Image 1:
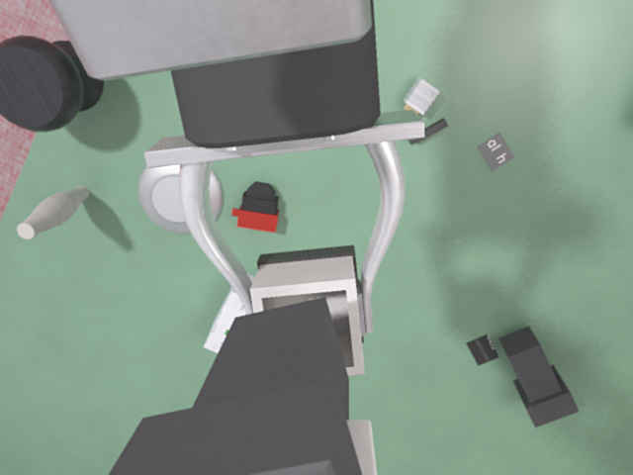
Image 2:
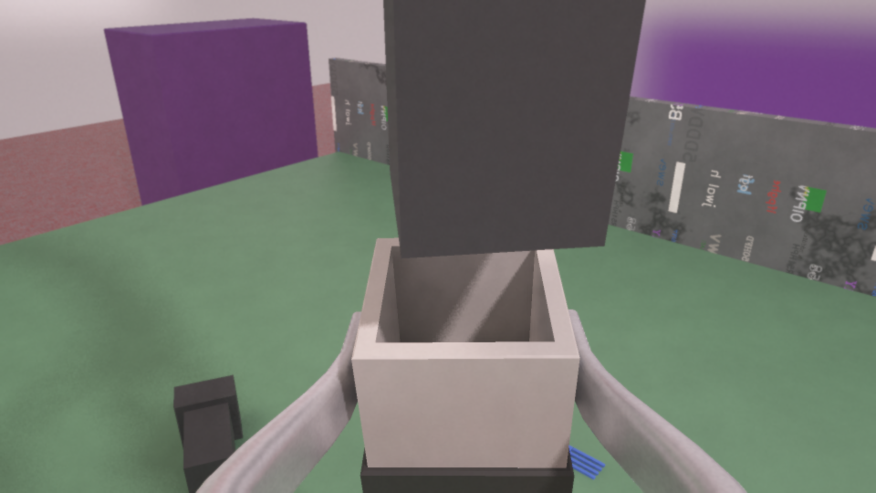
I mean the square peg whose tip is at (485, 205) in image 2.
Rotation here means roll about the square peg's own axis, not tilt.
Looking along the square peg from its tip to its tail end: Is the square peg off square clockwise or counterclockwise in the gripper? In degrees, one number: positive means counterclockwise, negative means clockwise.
-15.0

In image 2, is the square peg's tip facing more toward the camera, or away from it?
away

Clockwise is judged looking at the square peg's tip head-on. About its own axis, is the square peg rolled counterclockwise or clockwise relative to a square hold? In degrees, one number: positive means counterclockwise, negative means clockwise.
-15.0

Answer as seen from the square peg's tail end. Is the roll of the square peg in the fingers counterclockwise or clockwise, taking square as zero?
counterclockwise
